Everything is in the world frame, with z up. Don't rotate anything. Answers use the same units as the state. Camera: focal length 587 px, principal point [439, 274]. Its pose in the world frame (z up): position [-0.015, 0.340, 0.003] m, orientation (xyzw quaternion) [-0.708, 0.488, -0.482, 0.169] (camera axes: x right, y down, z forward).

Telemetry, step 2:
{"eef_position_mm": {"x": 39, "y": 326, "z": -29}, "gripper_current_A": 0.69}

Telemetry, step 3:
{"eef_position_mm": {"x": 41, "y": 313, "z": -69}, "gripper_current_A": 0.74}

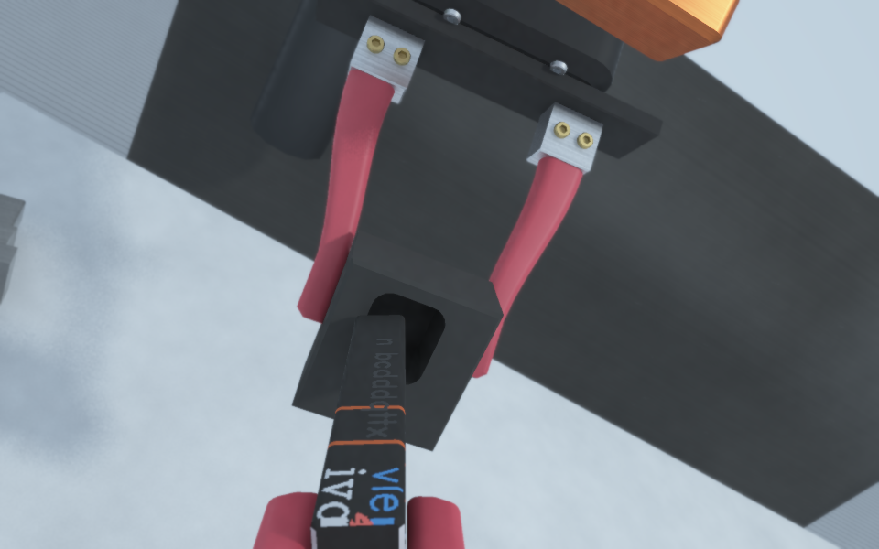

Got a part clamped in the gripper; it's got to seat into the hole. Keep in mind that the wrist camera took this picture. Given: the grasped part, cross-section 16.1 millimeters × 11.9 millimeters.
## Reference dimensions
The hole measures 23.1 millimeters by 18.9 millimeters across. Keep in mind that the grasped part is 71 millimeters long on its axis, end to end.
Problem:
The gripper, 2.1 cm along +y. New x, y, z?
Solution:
{"x": 41, "y": 334, "z": -69}

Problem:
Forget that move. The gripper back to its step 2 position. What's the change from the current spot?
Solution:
{"x": -2, "y": 13, "z": 40}
